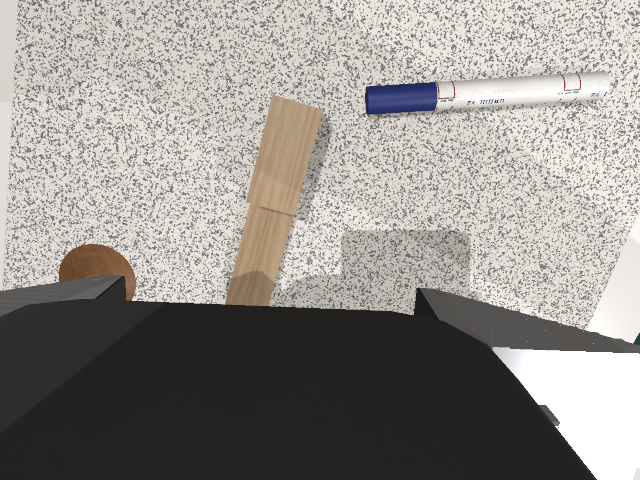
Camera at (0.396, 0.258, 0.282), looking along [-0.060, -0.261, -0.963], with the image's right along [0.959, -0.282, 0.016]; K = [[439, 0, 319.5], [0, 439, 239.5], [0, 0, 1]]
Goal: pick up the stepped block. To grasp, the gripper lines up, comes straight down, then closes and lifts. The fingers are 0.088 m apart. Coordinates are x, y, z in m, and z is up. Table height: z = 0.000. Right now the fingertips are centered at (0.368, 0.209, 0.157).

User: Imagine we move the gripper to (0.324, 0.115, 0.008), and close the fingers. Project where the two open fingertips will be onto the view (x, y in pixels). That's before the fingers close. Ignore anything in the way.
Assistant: (208, 350) and (335, 355)

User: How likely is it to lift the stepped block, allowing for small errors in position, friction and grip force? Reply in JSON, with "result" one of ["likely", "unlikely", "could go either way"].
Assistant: {"result": "unlikely"}
